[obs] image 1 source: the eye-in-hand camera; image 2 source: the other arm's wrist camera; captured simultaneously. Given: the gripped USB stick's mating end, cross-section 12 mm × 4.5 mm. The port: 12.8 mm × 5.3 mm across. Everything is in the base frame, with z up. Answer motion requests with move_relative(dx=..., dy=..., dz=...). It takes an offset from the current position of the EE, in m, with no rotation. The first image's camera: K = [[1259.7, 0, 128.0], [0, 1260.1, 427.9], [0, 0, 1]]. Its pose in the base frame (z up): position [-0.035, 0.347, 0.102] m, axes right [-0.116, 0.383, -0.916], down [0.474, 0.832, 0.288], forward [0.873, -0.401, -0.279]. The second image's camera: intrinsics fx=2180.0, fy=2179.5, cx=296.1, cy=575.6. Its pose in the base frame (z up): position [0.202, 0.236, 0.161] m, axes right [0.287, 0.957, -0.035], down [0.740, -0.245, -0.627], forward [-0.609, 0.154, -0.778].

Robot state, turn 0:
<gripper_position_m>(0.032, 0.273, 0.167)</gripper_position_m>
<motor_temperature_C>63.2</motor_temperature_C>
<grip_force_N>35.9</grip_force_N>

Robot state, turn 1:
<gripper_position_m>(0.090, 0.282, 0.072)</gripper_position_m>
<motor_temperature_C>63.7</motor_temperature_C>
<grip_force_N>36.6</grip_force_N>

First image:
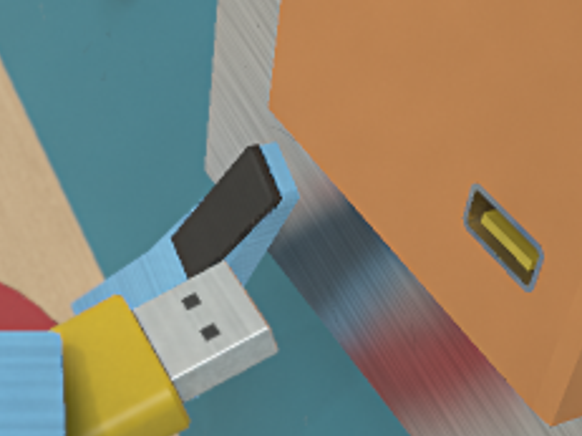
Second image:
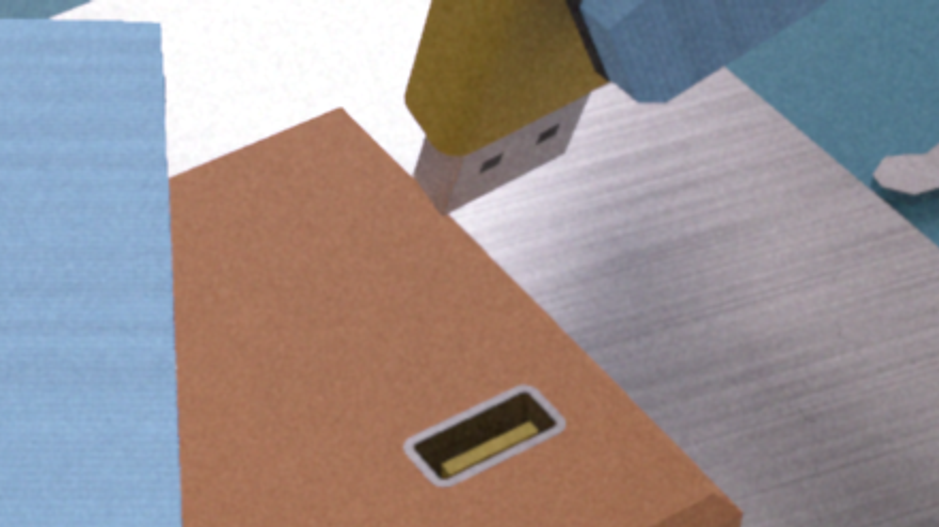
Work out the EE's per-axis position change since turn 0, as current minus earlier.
(0.058, 0.009, -0.095)
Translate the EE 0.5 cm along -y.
move_relative(dx=0.000, dy=-0.005, dz=0.000)
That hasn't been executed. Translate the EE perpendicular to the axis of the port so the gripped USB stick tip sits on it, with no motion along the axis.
move_relative(dx=0.000, dy=0.001, dz=0.000)
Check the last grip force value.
36.6 N
